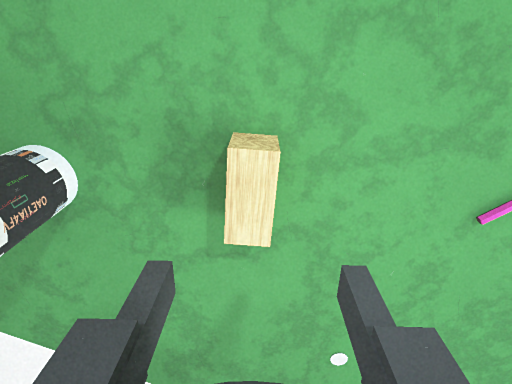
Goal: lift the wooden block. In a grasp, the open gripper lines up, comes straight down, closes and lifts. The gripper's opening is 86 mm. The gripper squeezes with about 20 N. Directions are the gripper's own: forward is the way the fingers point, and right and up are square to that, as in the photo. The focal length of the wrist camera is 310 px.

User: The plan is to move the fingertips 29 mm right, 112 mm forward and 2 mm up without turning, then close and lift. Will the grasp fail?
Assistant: Yes.

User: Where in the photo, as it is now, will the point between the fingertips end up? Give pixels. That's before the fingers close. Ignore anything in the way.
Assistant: (293, 191)

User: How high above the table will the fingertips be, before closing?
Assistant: 23 mm

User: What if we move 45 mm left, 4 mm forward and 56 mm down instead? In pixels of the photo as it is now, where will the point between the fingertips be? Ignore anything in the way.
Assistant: (180, 346)

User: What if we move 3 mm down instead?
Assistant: (256, 283)

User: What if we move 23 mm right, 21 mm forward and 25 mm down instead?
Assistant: (293, 289)

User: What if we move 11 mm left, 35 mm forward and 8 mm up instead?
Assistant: (239, 230)
